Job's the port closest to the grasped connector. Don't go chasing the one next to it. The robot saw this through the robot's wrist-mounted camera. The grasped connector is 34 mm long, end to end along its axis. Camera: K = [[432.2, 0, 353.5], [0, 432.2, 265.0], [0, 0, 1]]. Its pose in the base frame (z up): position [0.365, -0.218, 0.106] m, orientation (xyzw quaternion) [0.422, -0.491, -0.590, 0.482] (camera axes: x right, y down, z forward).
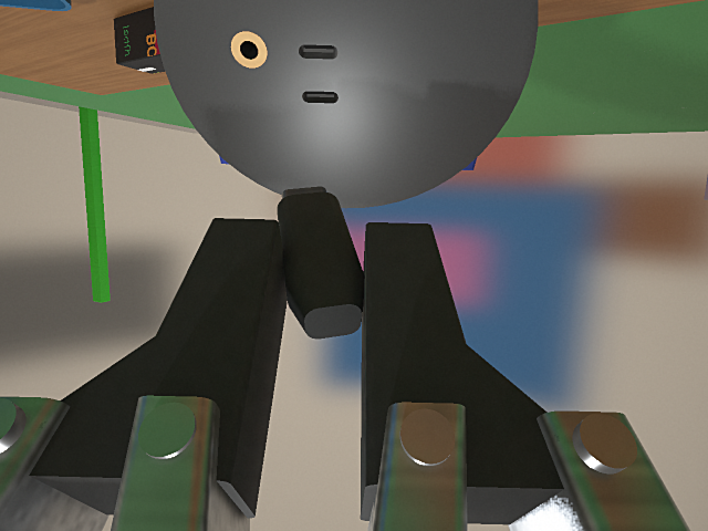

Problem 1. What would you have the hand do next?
Tilt the grasped connector's rear end 9.9° to the left and 14.0° further from the camera, pivoting on its tip. Shift the grasped connector 1 mm to the right and 1 mm further from the camera. Then push it straight in.
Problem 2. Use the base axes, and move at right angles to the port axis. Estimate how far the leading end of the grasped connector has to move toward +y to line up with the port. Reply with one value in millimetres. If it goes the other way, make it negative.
0
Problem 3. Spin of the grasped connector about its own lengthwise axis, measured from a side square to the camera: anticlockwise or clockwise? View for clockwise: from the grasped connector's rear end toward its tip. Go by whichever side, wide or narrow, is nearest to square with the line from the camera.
clockwise
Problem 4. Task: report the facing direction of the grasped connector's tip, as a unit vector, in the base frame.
[-0.81, 0.36, -0.46]
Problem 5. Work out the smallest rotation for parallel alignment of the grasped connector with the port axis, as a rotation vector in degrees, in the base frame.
[-10, -10, 9]
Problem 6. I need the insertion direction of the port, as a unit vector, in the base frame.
[-0.75, 0.13, -0.65]
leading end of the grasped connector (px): (304, 193)
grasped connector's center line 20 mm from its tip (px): (318, 256)
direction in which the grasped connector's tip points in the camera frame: [-0.20, -0.60, 0.78]
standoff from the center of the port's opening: 37 mm
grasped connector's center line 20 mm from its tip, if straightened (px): (292, 277)
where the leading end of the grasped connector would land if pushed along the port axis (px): (318, 93)
